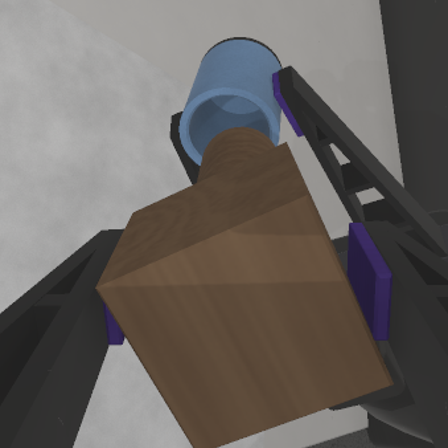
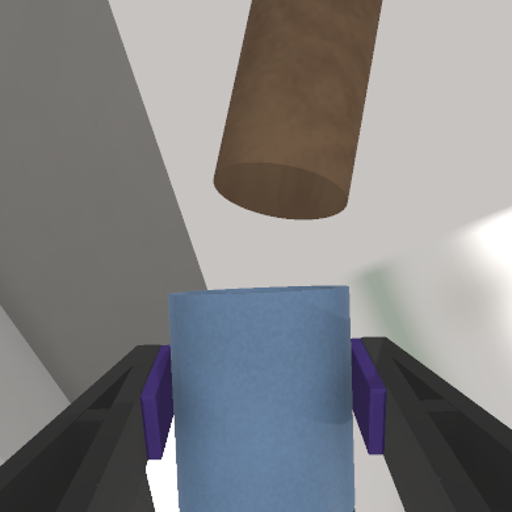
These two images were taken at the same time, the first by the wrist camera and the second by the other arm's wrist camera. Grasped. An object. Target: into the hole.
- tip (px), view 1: (240, 165)
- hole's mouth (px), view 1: (228, 134)
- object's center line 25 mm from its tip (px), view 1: (241, 192)
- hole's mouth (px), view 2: (257, 289)
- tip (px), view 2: (279, 194)
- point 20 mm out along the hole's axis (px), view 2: (253, 176)
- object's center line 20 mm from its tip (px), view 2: (299, 88)
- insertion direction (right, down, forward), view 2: [0.04, 1.00, 0.07]
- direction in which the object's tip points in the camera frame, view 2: [-0.20, 0.97, -0.16]
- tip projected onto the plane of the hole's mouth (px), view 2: (282, 289)
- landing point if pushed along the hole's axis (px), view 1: (245, 137)
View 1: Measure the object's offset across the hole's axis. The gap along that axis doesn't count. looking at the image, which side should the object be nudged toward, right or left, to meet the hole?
left
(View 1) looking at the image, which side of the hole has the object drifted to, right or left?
right
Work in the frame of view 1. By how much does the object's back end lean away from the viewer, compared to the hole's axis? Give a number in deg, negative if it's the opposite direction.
-19
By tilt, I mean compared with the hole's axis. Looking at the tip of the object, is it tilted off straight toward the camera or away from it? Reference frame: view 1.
Away
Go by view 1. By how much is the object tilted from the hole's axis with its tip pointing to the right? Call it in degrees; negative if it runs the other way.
-3
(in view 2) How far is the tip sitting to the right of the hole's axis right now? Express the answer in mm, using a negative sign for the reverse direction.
4
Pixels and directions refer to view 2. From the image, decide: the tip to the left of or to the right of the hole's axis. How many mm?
4 mm right
